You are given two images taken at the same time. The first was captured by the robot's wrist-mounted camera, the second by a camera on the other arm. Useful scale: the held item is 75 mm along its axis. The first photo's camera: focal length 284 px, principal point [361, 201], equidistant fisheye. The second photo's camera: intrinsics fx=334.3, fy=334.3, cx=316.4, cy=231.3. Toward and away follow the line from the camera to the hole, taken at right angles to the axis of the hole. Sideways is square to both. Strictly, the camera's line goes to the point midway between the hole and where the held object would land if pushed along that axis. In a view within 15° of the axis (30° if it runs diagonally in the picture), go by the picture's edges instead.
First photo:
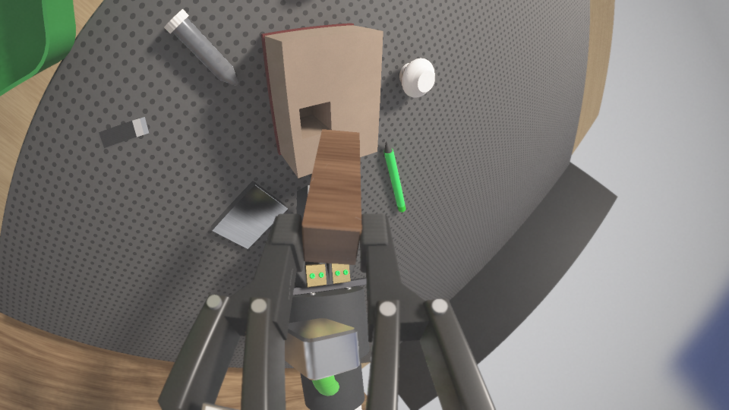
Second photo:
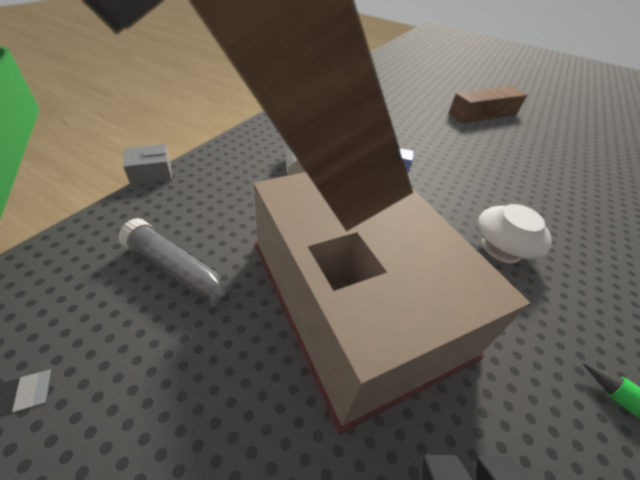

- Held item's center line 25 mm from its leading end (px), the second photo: [333, 127]
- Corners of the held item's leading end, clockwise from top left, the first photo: [323, 129], [358, 132], [354, 162], [321, 159]

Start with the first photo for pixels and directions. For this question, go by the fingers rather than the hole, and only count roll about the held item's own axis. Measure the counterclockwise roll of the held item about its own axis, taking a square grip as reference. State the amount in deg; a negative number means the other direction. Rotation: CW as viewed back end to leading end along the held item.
-6
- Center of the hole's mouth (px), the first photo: [316, 120]
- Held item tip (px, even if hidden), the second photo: [364, 189]

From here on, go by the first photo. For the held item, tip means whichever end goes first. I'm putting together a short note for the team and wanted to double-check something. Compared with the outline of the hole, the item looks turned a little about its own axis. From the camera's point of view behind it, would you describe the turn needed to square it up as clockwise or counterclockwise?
Counterclockwise

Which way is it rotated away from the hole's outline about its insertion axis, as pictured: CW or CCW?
CW
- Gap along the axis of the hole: 34.8 mm
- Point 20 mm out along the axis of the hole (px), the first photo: [329, 131]
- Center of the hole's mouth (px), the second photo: [346, 259]
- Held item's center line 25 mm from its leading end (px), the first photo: [337, 170]

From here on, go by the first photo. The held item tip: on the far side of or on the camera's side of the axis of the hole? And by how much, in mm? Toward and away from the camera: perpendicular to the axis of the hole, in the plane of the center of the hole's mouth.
1.3 mm to the far side

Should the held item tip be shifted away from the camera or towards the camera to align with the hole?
Towards

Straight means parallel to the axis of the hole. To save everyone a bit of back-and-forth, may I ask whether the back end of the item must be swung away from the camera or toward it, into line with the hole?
Away

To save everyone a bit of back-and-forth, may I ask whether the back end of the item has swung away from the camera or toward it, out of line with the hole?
Toward
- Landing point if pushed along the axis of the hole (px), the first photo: [314, 124]
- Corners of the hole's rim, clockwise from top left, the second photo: [307, 246], [357, 231], [387, 272], [333, 291]
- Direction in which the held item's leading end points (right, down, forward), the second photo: [0.40, 0.49, 0.77]
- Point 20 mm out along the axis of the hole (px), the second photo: [355, 219]
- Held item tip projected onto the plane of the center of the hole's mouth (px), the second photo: [346, 265]
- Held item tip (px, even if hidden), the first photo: [339, 146]

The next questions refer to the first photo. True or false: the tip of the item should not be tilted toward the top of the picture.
True

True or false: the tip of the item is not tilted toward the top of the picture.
False
